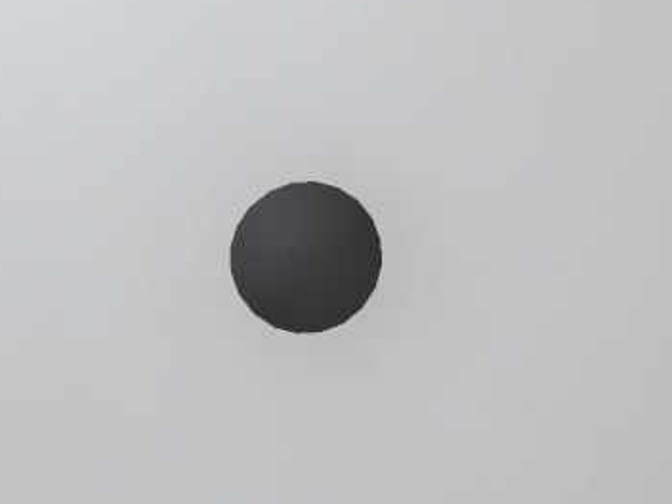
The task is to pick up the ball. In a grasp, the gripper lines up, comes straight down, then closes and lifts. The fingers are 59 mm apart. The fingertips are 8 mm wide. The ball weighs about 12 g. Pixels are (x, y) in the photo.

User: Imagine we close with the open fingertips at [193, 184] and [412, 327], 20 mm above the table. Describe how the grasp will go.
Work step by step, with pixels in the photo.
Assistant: Way in: clear.
The fingers overlap it by 14 mm from their tips.
Width at the pads: 32 mm
Once gripped, the pads press on it about 10° from head-on.
Weight: about 12 g
Center of mass: [306, 256], 0 mm horizontally from the middle of where it's gripped
The pads can hold that.
Answer: It's held firmly, and lifts cleanly.
